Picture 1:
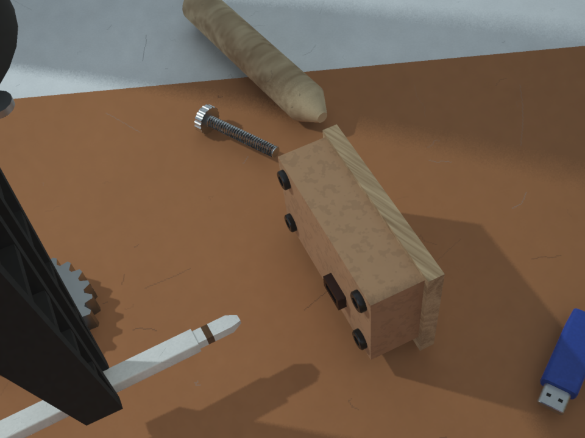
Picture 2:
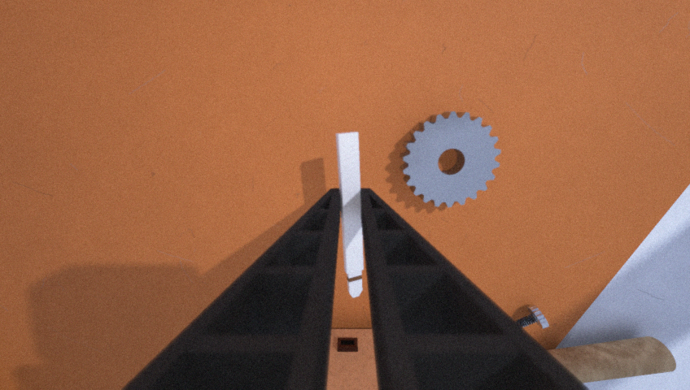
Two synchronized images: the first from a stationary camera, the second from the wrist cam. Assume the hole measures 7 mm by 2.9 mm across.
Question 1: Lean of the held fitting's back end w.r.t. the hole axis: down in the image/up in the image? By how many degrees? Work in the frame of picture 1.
1° down

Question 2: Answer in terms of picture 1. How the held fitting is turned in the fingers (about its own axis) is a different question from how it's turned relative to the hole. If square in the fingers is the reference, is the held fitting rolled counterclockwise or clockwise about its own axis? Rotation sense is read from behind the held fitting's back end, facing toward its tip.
Counterclockwise

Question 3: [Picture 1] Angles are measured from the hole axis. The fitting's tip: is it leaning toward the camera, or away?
away

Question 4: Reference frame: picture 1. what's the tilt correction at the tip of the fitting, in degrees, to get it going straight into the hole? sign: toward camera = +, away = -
+2°

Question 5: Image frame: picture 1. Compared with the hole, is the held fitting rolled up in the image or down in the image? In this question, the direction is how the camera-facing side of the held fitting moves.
Up
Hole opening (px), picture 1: (330, 293)
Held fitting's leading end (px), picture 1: (239, 319)
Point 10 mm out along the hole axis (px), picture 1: (302, 306)
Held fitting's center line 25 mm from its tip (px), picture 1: (164, 355)
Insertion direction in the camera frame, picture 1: [0.90, -0.39, 0.18]
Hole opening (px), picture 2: (347, 342)
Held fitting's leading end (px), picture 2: (355, 296)
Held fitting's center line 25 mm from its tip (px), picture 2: (353, 249)
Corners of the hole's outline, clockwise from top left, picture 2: (340, 340), (354, 340), (354, 344), (340, 344)
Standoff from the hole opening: 29.7 mm
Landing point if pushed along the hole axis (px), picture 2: (355, 345)
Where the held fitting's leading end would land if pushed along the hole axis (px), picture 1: (324, 280)

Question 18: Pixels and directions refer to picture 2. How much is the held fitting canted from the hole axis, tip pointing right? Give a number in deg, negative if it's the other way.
2

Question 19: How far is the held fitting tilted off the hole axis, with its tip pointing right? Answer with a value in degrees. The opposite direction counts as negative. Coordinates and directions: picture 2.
2
